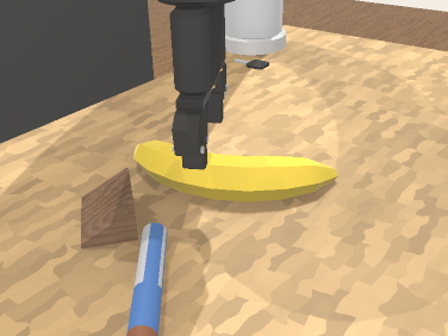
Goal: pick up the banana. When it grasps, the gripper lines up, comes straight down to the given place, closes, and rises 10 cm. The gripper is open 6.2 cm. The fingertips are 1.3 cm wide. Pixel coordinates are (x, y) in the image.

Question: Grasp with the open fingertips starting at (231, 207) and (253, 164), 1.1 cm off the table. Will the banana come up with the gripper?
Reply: Yes.
